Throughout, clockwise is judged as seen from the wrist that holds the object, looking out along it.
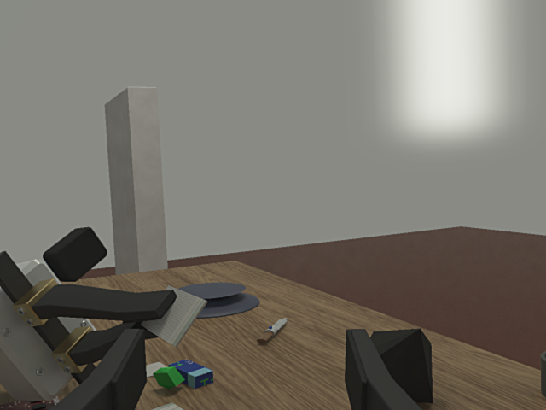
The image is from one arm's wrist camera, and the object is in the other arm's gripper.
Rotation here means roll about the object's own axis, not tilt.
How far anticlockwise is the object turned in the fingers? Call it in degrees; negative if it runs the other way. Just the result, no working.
-17
